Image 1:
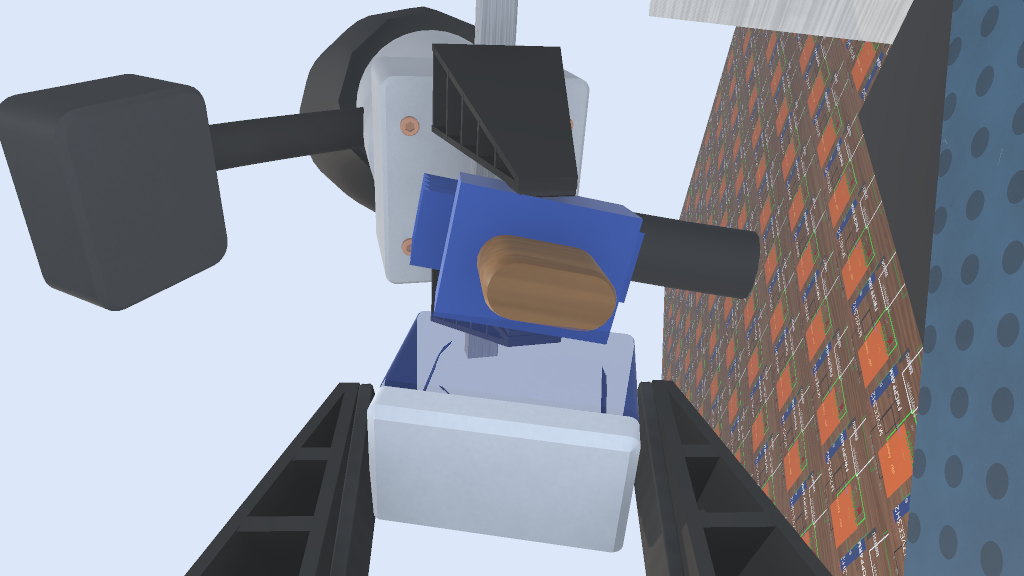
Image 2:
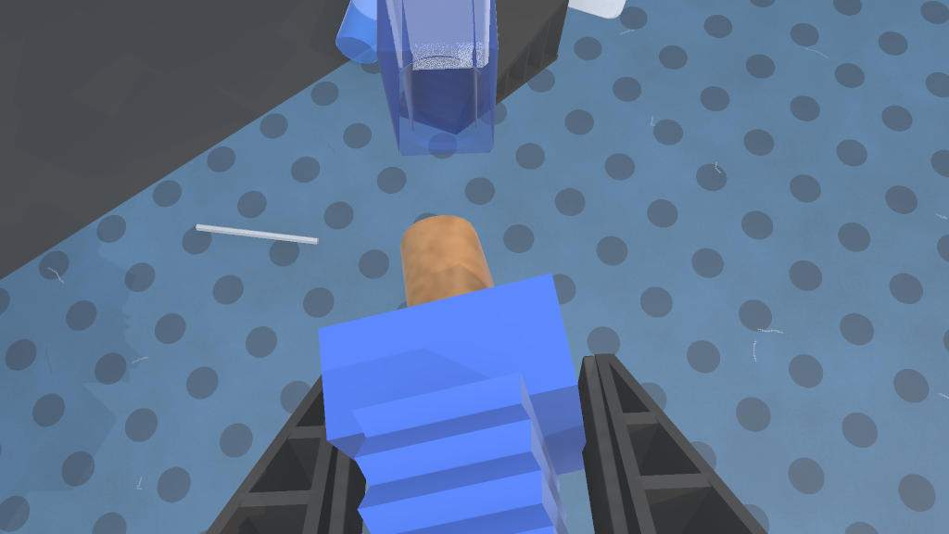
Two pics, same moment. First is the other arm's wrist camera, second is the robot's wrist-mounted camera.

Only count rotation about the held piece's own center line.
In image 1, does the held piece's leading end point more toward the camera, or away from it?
toward

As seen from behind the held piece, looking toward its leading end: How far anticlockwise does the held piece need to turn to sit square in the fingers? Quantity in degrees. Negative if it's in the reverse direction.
-10.3

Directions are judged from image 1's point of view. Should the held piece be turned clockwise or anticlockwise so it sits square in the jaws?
anticlockwise
